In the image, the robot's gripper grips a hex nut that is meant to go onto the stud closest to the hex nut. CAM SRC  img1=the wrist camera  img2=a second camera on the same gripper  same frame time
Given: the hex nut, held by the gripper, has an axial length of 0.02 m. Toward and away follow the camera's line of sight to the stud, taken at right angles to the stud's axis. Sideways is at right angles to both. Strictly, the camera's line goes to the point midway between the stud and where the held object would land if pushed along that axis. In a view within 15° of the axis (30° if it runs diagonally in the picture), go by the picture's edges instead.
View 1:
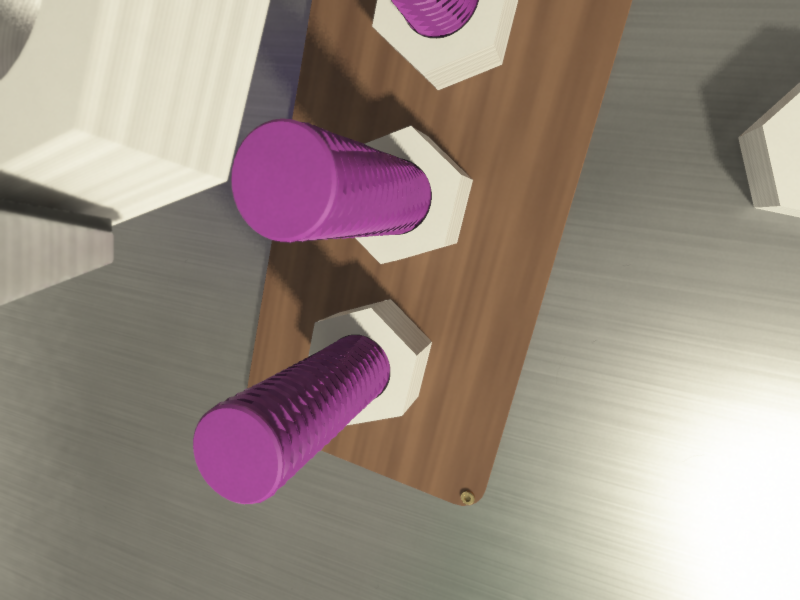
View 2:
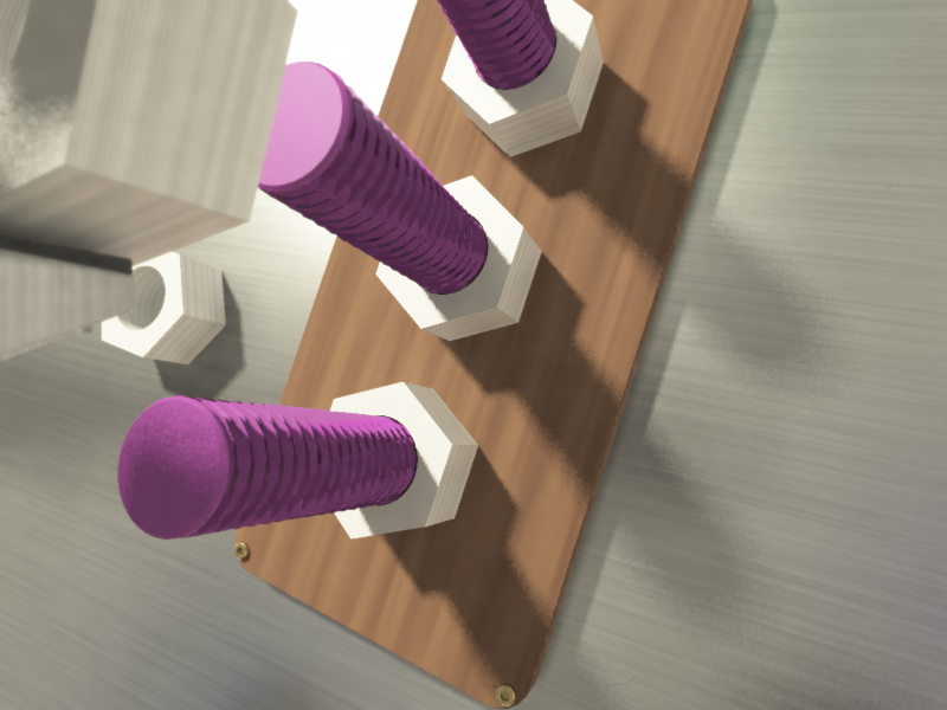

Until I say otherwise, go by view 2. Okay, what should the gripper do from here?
Tilt the hex nut's tail end 6 deg toward the top of the picture and 6 deg to the far side, pivoting on its leading end. Move the hex nut 8.1 mm toward the top of the picture and 10.4 mm to the far side. Then guide it straight on.
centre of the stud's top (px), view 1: (280, 180)
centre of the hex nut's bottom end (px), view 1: (134, 72)
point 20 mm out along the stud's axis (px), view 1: (210, 171)
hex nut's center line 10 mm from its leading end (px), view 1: (63, 35)
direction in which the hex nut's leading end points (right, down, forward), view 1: [0.33, 0.00, 0.94]
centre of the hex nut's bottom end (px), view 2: (143, 93)
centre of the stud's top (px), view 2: (285, 123)
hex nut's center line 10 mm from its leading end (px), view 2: (57, 51)
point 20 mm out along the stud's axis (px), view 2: (190, 46)
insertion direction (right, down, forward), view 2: [0.35, 0.15, 0.93]
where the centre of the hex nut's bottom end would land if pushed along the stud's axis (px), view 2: (297, 193)
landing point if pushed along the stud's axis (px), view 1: (257, 114)

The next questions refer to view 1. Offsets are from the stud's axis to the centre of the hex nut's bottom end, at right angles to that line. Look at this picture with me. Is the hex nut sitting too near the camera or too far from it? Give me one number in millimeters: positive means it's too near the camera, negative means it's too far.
-7.3 mm

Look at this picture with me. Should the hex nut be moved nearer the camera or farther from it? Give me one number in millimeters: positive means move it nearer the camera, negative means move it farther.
+7.3 mm
